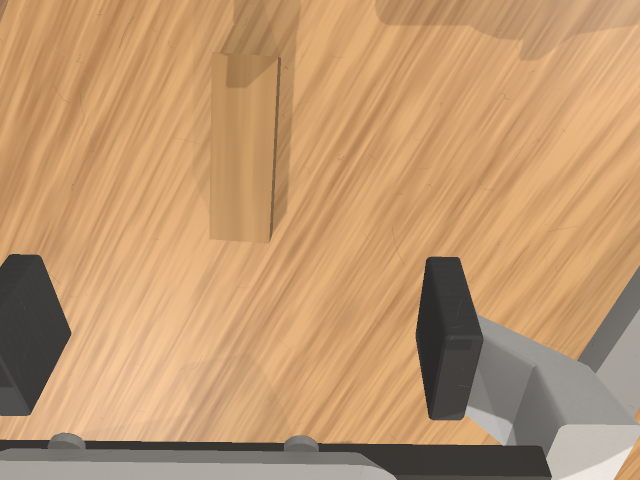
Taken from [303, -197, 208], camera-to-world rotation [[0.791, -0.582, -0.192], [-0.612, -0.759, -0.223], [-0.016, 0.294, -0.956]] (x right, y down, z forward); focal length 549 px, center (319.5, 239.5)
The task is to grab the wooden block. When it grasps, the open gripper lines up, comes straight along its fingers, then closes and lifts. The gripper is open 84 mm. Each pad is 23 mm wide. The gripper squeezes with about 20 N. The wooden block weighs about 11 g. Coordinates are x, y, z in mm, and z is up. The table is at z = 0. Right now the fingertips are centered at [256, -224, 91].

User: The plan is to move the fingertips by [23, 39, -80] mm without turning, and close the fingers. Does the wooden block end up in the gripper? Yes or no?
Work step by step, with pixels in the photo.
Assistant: Open fingertips: [132, 87] and [374, 87]
Their height above the table: 11 mm
Way in: clear.
The fingers overlap it by 6 mm from their tips.
Width at the pads: 23 mm
Once gripped, the pads press on it about 5° from head-on.
Weight: about 11 g
Center of mass: [244, 150]
The pads can hold that.
Answer: Yes

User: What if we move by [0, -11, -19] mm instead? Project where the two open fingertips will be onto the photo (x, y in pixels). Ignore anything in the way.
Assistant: [120, 297] and [431, 299]

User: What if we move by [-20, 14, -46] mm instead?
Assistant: [50, 242] and [318, 244]

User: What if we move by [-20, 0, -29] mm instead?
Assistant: [56, 296] and [346, 298]

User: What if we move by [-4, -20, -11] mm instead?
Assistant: [121, 344] and [443, 347]

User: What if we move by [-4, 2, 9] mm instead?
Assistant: [18, 316] and [406, 319]

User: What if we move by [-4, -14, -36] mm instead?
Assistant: [138, 290] and [416, 292]

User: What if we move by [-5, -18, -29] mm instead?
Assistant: [136, 313] and [424, 316]
